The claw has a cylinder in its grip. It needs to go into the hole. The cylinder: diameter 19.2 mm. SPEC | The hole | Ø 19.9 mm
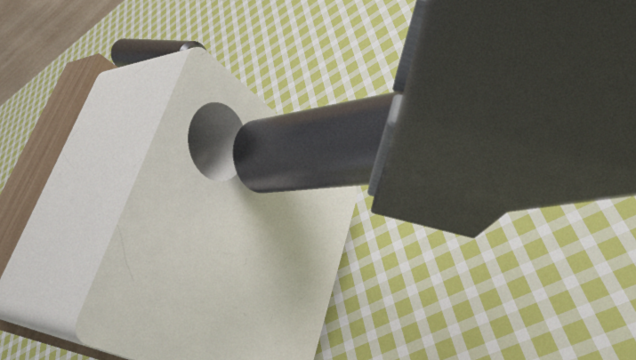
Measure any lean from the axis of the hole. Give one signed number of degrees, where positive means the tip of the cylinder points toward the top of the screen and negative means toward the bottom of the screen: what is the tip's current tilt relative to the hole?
-3
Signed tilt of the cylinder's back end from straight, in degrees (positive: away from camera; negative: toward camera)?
-2°
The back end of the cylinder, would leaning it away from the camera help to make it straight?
Yes
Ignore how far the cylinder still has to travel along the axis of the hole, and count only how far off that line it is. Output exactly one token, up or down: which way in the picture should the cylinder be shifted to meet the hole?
up
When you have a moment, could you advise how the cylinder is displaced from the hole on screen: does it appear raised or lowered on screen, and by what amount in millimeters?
Lowered, 4.7 mm
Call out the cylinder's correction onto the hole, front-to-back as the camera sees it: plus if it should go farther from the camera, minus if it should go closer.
-10.3 mm
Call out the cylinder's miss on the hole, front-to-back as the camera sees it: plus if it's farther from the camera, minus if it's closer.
+10.3 mm
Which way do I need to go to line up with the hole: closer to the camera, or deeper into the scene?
Closer to the camera.
